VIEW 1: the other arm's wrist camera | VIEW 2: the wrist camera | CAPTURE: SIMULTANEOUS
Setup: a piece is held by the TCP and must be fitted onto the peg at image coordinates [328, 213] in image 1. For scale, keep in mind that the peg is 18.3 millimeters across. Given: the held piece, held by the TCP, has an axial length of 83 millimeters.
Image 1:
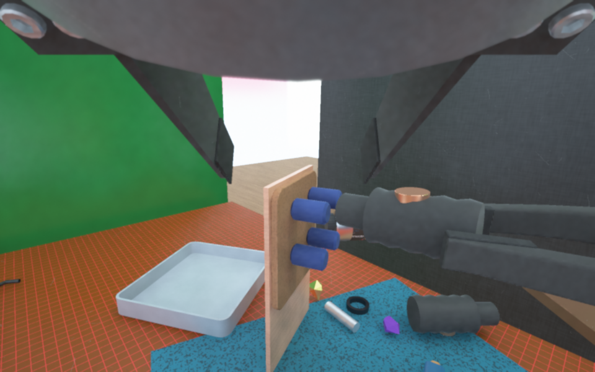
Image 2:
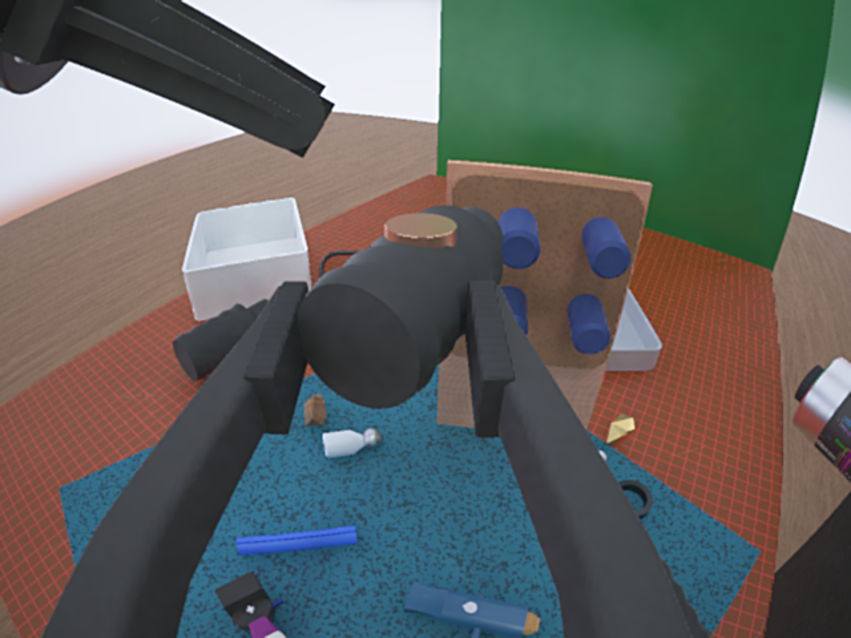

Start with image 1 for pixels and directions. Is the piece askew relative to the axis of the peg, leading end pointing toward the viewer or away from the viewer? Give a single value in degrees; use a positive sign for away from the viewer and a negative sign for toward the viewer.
16

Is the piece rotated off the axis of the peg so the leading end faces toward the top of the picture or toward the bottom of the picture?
Up

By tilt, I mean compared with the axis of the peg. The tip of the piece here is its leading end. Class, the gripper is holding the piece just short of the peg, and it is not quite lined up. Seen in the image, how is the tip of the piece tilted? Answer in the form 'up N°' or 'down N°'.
up 2°

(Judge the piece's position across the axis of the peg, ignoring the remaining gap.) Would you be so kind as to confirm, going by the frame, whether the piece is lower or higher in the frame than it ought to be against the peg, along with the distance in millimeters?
Higher, 5.1 mm

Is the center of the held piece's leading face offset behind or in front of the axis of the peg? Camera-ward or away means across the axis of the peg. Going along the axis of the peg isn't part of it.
In front

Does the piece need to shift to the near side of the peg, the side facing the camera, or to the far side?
far
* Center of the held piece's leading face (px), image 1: (343, 209)
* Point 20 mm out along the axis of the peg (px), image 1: (353, 217)
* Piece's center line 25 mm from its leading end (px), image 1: (376, 215)
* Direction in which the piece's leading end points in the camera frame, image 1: [-0.78, -0.12, 0.61]
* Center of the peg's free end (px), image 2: (518, 251)
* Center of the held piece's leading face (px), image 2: (473, 236)
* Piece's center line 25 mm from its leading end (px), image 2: (448, 260)
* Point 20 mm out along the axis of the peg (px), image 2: (519, 274)
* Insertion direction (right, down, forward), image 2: [0.15, -0.55, 0.82]
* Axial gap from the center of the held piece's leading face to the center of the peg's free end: 16.0 mm
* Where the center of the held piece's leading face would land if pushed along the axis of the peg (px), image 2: (476, 220)
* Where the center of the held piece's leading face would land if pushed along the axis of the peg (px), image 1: (321, 206)
